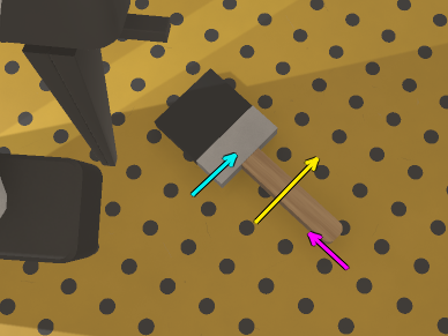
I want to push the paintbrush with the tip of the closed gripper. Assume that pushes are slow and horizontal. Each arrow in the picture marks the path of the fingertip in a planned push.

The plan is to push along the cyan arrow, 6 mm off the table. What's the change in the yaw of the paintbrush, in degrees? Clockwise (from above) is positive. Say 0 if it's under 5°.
0
